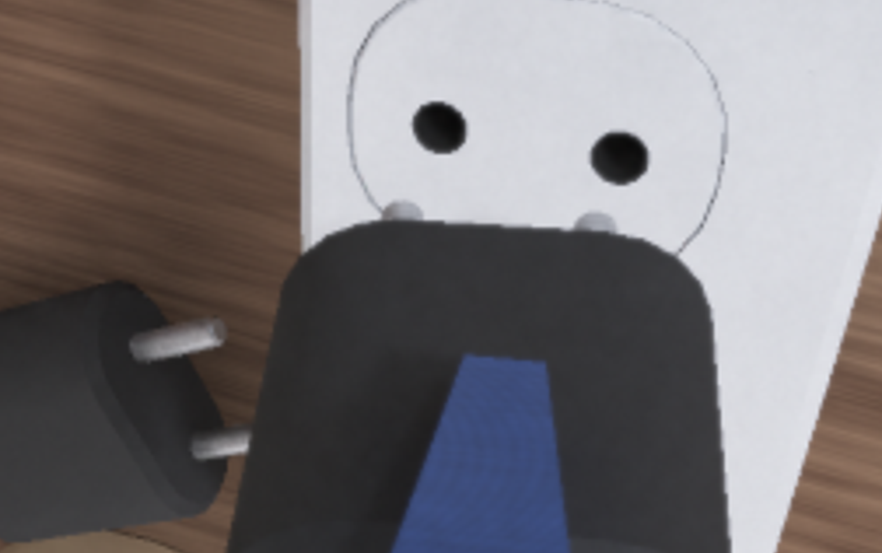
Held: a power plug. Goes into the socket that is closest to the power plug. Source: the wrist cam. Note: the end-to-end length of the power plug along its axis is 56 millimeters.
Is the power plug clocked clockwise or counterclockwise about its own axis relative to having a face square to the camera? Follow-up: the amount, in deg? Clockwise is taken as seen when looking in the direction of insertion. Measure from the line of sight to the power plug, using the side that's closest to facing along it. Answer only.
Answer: Clockwise, 2°

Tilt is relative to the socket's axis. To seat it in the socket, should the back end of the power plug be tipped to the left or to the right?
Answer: left

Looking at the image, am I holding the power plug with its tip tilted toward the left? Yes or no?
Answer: Yes

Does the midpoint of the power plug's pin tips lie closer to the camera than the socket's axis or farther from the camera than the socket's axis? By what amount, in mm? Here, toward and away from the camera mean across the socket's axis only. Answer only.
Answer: Farther, 2 mm

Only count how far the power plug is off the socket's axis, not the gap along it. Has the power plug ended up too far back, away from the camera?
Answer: Yes

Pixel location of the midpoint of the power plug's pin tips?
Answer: [498, 221]

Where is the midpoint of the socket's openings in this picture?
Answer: [528, 143]

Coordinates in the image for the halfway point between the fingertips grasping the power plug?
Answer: [486, 513]

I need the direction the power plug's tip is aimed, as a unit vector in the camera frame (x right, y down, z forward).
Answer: [0.13, -0.76, 0.64]

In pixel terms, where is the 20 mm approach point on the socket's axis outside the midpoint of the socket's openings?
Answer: [478, 248]

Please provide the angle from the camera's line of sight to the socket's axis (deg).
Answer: 32°

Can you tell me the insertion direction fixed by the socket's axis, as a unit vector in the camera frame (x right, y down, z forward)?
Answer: [0.34, -0.70, 0.63]

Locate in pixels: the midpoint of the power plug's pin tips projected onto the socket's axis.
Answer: [499, 203]

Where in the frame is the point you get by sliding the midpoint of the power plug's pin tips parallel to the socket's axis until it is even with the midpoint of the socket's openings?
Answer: [526, 161]

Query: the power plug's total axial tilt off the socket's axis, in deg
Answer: 12°
